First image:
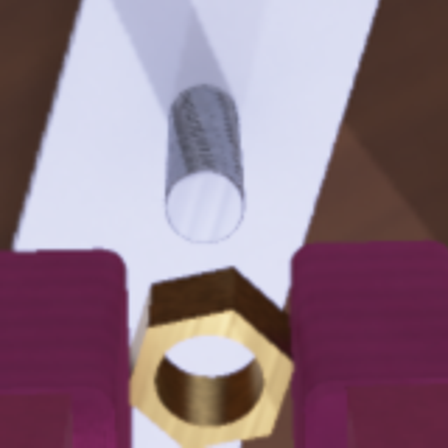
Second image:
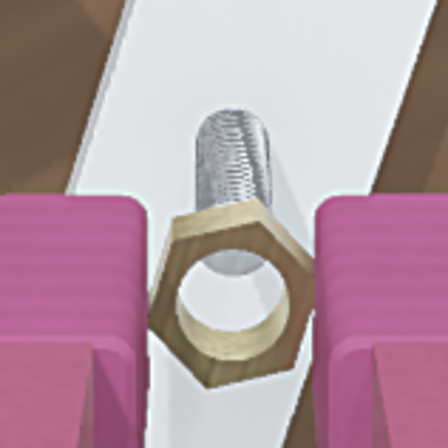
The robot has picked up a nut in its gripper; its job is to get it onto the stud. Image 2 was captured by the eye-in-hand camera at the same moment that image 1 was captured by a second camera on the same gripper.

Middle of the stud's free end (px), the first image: [204, 207]
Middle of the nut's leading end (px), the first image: [210, 332]
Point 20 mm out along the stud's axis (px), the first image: [205, 344]
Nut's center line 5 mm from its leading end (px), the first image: [209, 381]
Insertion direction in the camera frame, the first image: [0.00, -0.18, 0.98]
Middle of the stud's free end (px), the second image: [233, 240]
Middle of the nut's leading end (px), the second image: [230, 277]
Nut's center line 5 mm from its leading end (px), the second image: [233, 304]
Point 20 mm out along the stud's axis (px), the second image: [235, 392]
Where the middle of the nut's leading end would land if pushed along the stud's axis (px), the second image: [229, 196]
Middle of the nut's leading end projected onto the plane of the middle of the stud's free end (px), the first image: [209, 251]

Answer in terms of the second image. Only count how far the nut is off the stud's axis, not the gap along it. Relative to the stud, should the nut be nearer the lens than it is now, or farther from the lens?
Farther

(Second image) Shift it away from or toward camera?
Away

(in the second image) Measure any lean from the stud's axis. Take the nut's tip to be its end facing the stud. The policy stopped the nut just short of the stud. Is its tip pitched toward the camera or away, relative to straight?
Its tip is pitched away from the camera.

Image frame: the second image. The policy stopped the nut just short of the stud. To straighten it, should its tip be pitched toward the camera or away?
Its tip should be pitched toward the camera.
